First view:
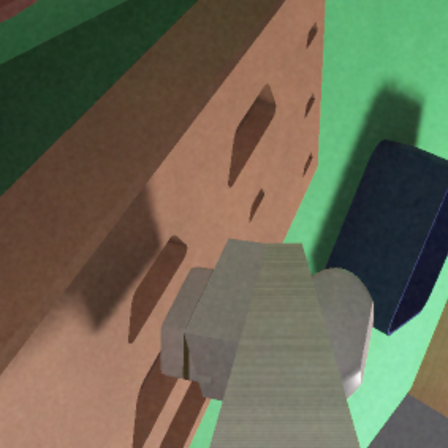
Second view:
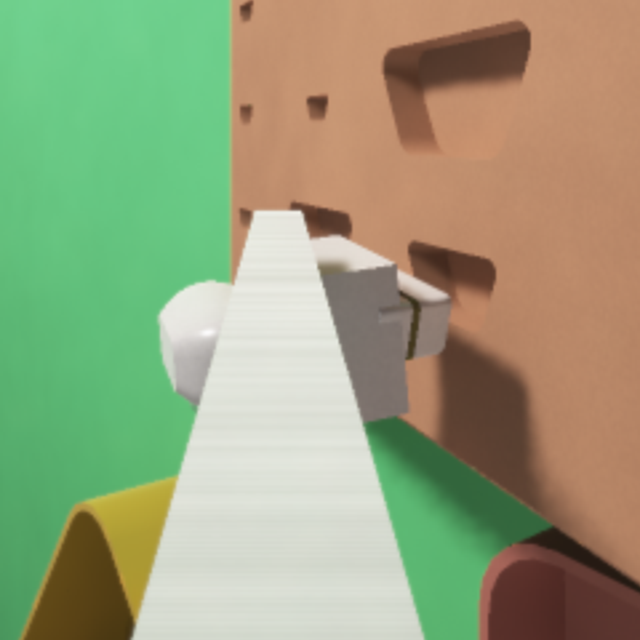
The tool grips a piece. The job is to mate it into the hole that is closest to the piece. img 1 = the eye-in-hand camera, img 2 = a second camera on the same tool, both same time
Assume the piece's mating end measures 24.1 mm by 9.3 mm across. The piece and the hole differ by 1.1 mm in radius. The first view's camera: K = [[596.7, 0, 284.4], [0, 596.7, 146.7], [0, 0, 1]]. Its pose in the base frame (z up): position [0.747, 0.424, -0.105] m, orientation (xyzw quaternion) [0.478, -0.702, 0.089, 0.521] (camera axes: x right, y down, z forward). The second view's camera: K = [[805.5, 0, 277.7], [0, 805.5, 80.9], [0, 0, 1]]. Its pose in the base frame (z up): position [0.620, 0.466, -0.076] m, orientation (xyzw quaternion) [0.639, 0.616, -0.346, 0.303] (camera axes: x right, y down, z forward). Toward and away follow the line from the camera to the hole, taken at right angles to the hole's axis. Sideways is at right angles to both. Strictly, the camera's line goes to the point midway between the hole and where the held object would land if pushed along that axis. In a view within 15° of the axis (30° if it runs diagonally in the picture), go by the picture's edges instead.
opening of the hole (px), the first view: (157, 280)
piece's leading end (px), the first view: (181, 309)
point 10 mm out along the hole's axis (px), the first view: (200, 293)
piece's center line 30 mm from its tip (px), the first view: (328, 334)
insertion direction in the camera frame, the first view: [-0.94, -0.21, 0.25]
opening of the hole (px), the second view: (448, 285)
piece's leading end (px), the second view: (417, 307)
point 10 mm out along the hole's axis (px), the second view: (391, 289)
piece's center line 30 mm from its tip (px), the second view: (219, 342)
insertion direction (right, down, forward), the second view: [0.94, 0.02, 0.33]
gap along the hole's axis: 8.8 mm
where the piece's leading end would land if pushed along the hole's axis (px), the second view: (469, 303)
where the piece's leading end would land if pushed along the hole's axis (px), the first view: (142, 297)

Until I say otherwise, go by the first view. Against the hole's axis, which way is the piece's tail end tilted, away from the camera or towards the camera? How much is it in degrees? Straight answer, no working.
towards, 3°

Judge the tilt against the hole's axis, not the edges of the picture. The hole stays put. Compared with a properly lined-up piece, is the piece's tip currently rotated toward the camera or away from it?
The tip is rotated 3° away from the camera.

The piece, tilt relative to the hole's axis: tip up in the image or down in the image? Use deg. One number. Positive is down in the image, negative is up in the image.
+7

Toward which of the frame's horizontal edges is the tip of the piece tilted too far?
Toward the bottom edge

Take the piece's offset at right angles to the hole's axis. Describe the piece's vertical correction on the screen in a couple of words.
Move it up

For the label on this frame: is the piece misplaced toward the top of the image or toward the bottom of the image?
Bottom

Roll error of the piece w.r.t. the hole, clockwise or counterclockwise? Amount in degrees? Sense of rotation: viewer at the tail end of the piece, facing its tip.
clockwise, 3°

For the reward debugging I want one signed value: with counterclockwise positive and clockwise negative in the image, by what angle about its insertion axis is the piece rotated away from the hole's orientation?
-3°

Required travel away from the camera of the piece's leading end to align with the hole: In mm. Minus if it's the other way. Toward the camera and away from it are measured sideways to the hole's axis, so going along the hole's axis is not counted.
+4.6

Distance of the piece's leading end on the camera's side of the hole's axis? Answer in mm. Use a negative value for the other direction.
+4.6

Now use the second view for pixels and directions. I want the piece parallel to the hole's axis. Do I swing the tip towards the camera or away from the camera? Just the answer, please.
away
